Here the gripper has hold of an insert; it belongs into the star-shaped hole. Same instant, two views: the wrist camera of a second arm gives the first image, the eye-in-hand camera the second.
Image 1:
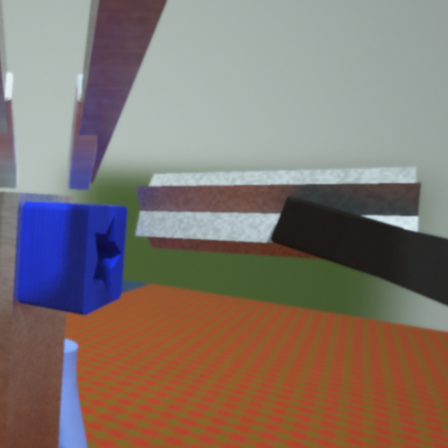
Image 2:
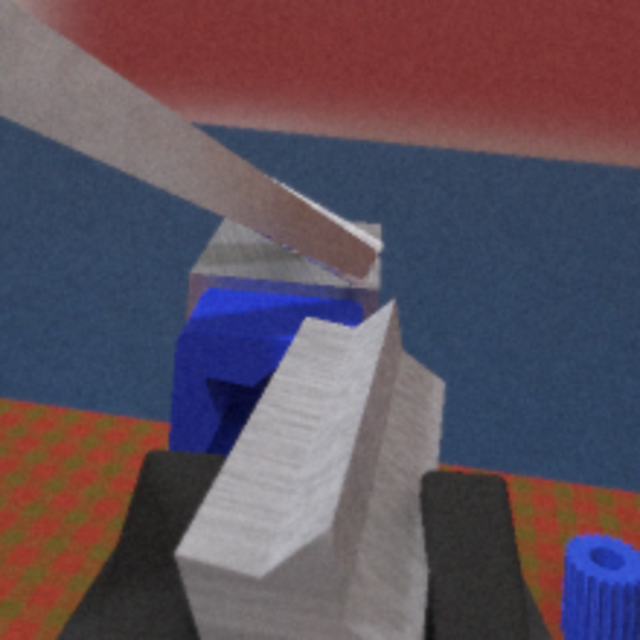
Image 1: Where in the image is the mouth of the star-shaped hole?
(106, 256)

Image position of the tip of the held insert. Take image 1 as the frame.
(148, 211)

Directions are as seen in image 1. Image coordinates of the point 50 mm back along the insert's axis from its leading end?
(367, 215)

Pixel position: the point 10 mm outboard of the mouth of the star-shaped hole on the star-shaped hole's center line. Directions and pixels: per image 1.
(144, 261)

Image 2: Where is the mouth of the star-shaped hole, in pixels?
(262, 428)

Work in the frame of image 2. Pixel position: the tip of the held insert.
(365, 371)

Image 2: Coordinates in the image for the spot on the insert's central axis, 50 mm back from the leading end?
(297, 593)

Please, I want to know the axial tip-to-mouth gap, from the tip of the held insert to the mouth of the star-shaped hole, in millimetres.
6 mm

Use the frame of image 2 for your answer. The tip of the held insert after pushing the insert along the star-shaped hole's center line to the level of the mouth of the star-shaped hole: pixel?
(366, 353)

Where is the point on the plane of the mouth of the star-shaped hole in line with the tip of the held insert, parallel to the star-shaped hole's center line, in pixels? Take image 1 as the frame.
(128, 209)

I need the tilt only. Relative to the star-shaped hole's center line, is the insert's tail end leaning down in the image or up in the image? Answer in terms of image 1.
Up

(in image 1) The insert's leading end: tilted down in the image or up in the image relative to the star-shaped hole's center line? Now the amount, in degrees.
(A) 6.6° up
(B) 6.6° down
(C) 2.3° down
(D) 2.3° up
C

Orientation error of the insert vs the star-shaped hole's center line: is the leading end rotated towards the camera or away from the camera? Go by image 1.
Away

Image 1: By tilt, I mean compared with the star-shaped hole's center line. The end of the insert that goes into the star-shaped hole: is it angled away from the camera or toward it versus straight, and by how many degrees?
Away from the camera, 5.6°

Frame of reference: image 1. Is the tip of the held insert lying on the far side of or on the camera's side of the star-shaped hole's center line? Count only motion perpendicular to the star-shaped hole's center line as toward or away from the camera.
Far side
